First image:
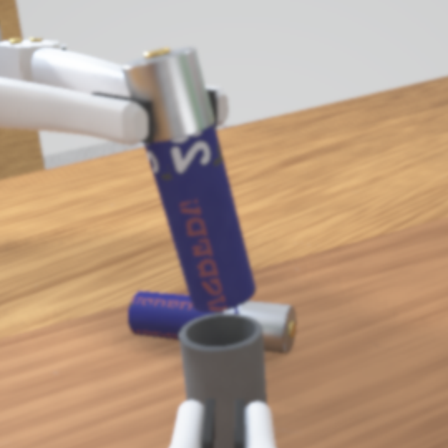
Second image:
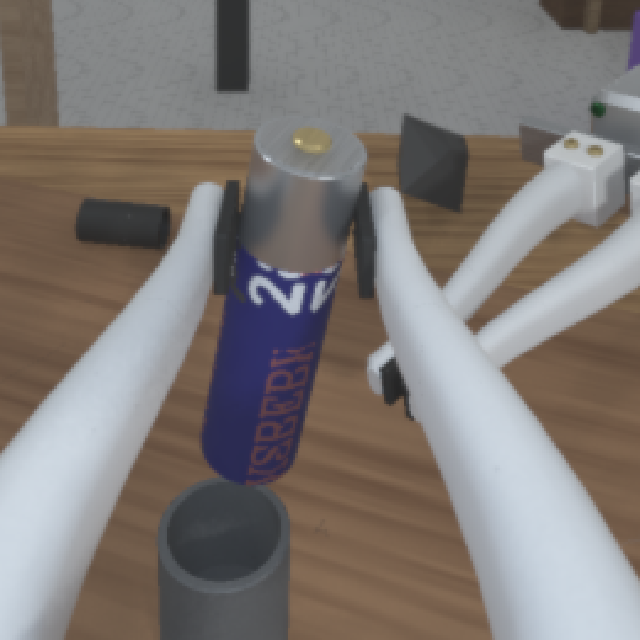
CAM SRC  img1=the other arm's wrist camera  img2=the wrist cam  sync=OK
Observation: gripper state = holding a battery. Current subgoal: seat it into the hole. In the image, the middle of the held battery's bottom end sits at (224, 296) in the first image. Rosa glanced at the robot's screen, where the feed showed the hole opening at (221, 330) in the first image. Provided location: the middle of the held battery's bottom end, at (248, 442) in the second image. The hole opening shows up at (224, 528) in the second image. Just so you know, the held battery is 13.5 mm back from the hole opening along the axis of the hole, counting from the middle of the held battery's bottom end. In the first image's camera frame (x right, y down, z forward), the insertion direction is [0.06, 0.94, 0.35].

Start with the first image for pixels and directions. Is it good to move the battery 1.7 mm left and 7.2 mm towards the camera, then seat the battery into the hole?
Not yet. That move goes the wrong way. Tilt the battery's rear end 10 deg right and 3 deg away from the camera, pivoting on its tip. Shift the battery 1.7 mm left and 7.2 mm away from the camera. Then push it straight in.
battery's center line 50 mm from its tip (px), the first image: (175, 118)
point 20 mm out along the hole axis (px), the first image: (215, 266)
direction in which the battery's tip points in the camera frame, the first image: [0.23, 0.89, 0.39]
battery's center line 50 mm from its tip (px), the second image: (295, 221)
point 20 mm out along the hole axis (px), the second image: (224, 439)
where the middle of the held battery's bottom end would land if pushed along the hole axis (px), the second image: (248, 500)
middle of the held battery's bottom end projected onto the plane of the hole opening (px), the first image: (227, 340)
